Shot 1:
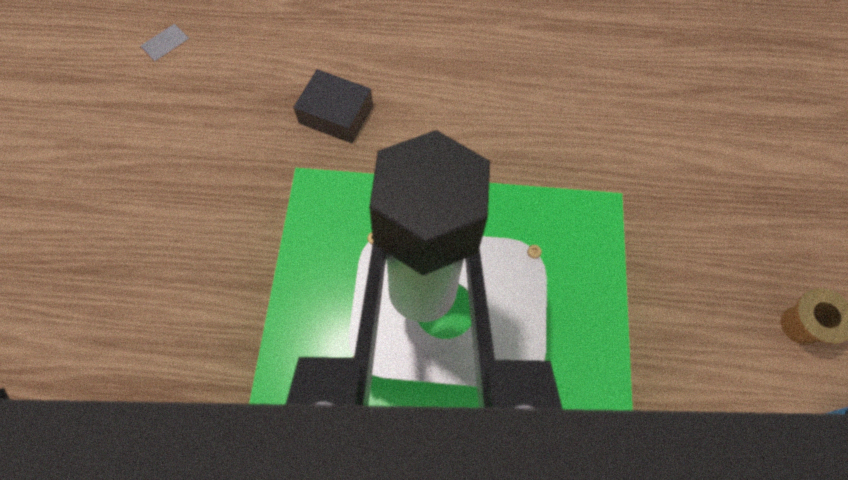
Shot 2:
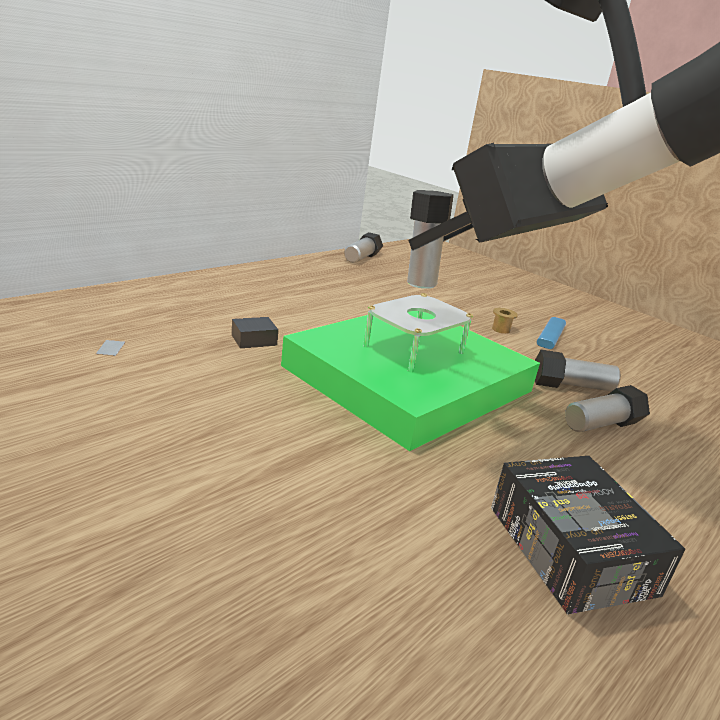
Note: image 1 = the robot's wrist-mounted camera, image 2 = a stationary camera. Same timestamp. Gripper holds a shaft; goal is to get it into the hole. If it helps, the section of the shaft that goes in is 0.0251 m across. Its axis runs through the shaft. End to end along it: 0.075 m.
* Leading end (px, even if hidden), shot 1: (422, 291)
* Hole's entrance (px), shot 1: (445, 308)
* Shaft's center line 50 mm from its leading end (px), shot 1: (427, 228)
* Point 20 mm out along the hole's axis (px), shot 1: (447, 295)
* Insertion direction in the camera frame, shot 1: [0.01, 0.38, 0.93]
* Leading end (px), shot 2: (421, 285)
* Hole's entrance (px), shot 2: (421, 313)
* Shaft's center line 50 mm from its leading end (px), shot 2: (429, 225)
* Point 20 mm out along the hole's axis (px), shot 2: (425, 291)
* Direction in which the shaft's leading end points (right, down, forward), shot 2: [-0.09, 0.93, 0.37]
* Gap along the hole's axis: 28 mm
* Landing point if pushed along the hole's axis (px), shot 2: (416, 316)
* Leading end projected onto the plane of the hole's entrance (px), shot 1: (422, 311)
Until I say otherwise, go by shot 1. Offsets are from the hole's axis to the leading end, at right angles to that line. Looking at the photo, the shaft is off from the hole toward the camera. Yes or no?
Yes
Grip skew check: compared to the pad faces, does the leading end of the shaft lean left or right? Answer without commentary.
Left
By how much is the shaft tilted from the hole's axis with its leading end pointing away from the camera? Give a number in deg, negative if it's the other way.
-5
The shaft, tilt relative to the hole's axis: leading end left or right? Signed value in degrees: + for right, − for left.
-1
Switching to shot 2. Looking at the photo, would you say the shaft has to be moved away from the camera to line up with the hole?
Yes
